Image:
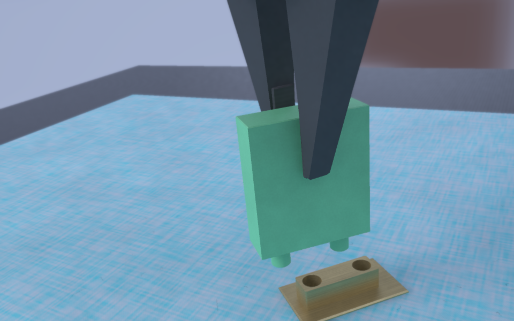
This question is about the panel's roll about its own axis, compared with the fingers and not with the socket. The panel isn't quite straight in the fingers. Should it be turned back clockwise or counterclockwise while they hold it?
It should be turned back counterclockwise, 9 degrees.
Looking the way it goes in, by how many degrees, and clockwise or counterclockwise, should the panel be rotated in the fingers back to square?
It should be rotated 9° counterclockwise back to square.
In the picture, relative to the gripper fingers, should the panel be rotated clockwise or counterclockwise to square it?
It should be rotated counterclockwise.
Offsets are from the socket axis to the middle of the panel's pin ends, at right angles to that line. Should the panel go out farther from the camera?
Yes
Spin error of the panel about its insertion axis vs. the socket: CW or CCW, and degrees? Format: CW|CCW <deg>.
CW 2
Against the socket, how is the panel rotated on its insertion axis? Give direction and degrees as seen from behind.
Clockwise 2°
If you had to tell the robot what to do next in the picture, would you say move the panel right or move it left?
I'd say move it right.
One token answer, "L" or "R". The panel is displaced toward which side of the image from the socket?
L
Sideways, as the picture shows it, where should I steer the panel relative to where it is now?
Further right
